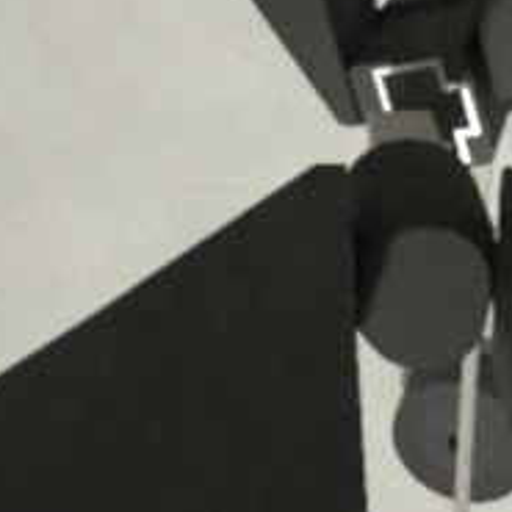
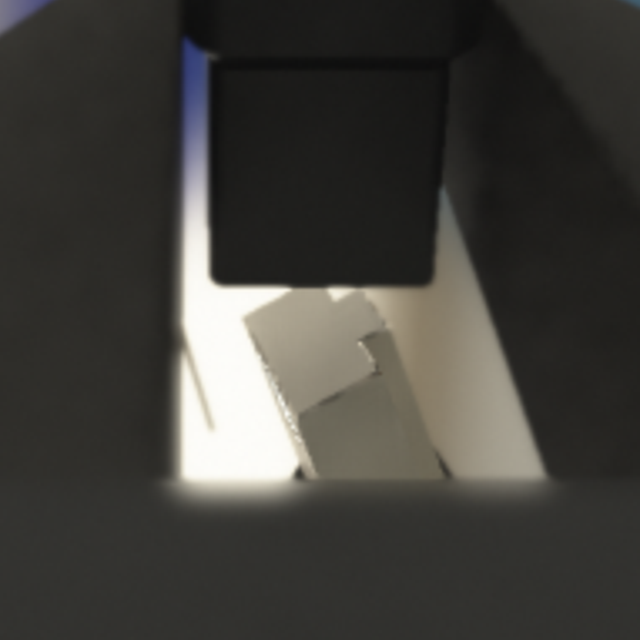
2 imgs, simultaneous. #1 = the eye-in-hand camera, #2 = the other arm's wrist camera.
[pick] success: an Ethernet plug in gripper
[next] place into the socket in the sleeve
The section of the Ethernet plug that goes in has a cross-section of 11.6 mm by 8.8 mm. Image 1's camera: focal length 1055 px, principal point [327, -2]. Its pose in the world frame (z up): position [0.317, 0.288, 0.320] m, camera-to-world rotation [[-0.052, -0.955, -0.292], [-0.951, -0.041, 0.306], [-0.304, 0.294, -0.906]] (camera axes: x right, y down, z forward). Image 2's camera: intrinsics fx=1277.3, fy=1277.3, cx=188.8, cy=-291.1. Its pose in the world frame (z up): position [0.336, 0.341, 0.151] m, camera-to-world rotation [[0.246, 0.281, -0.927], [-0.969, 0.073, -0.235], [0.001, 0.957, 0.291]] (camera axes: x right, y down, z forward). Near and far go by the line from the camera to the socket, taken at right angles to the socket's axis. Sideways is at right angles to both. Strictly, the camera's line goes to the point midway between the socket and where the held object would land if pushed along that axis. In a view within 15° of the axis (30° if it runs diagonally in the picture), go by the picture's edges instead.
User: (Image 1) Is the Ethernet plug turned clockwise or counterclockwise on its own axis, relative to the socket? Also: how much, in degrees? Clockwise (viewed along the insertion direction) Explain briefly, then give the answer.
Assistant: Across its tip, its midline runs from [356, 161] to [438, 162]
Matched to the socket, that would run from [358, 173] to [437, 150]
So it's rolled about 18° clockwise
So: Clockwise, 18°
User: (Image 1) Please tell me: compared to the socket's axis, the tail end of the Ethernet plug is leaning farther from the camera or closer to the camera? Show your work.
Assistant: Tip at [397, 162]
30 mm back along its center line: [422, 287]
If it were straight, that would be at [311, 333]
The difference has a component of 79.2 px closer to the camera
At about 9.9 px/mm, that's 79.2 / 9.9 = 8.0 mm
Its tail end leans asin(8.0 / 30) = 15° that way, so its tip points farther from the camera
So: Closer
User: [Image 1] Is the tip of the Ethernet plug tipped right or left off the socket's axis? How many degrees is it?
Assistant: Left, 12°
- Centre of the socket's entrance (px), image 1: [421, 115]
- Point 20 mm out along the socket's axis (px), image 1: [378, 201]
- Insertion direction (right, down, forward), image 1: [0.29, -0.33, 0.90]
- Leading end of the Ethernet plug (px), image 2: [306, 341]
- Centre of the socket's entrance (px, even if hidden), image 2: [311, 205]
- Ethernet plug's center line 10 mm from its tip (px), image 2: [348, 450]
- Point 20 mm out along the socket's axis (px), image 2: [303, 429]
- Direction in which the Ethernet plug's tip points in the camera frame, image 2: [-0.33, -0.91, -0.24]
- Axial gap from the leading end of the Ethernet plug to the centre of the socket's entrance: 11.7 mm
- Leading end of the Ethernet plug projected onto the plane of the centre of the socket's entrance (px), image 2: [311, 205]
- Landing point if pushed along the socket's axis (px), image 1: [421, 115]
